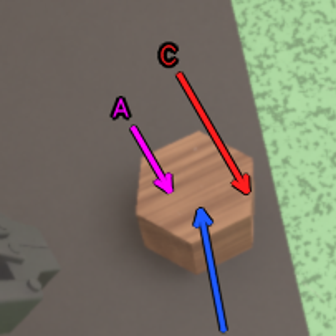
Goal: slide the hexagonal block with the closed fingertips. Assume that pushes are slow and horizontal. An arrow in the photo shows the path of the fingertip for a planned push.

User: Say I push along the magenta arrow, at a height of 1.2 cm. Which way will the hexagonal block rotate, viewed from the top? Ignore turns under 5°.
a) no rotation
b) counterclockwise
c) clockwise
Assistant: b
